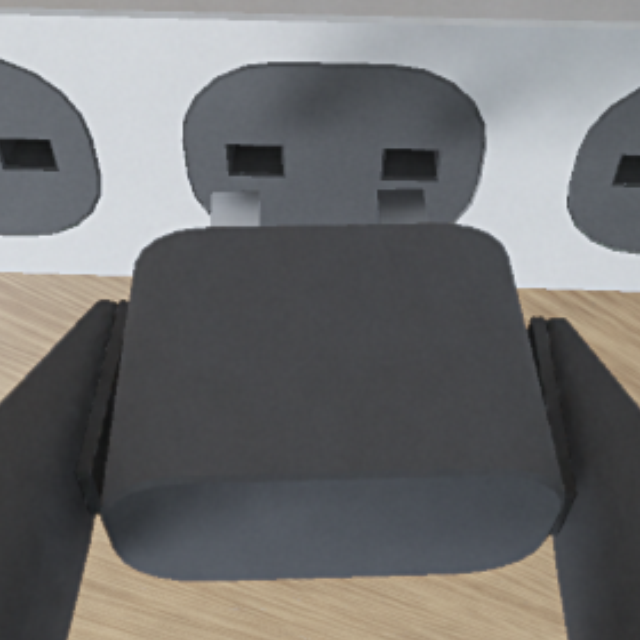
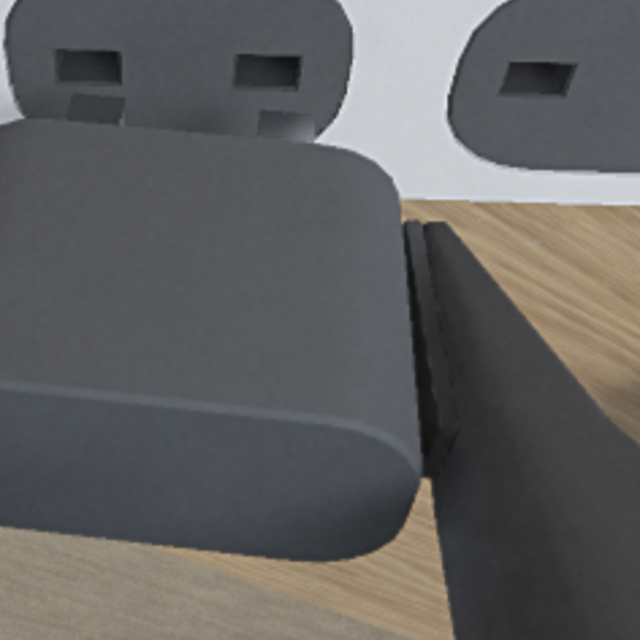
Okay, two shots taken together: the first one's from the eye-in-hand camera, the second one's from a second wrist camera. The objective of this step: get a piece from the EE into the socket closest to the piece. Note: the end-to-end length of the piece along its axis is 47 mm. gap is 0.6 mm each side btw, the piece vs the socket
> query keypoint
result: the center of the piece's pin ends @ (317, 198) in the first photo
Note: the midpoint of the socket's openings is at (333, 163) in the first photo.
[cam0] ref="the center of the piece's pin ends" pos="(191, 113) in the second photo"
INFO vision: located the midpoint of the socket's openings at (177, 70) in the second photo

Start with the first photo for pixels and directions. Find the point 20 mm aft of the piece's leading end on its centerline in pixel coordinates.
(323, 317)

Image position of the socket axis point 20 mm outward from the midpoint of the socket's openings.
(329, 267)

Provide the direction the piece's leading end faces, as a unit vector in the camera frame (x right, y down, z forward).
[-0.04, -0.74, 0.67]

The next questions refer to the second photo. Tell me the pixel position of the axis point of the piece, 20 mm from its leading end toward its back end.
(175, 241)

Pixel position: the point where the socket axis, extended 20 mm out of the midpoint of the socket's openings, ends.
(172, 194)

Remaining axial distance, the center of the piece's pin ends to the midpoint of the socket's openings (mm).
7 mm

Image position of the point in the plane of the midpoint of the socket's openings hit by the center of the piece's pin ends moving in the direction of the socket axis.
(192, 71)

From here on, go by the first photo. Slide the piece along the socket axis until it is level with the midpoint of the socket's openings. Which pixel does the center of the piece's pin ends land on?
(319, 162)

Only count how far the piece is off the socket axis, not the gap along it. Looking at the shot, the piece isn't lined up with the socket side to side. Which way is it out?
Left

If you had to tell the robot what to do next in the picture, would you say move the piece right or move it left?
I'd say move it right.

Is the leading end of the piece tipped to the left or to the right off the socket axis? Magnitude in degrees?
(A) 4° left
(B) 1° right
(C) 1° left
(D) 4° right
A

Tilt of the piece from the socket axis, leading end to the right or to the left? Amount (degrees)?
left, 4°

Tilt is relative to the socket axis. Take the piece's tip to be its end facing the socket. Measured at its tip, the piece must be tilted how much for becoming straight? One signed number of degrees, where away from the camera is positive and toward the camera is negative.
+3°

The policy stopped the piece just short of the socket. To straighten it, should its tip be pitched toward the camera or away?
Its tip should be pitched away from the camera.

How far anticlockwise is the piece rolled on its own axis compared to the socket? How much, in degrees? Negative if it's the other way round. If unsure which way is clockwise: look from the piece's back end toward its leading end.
-1

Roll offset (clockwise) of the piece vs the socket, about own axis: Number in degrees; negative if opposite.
1
